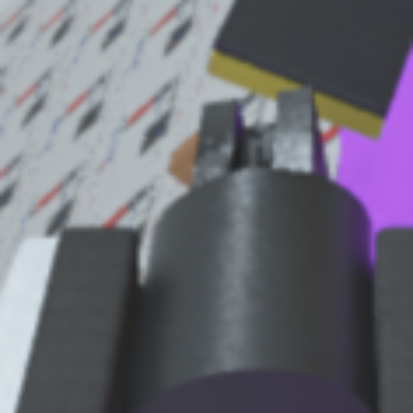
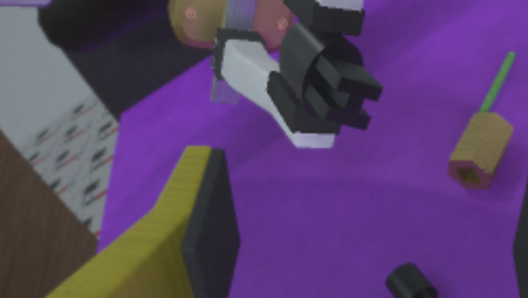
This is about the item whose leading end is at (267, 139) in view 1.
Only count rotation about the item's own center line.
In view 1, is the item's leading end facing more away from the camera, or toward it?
Away

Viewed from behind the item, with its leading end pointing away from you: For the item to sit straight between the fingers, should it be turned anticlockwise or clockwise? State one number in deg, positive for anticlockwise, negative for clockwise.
-10
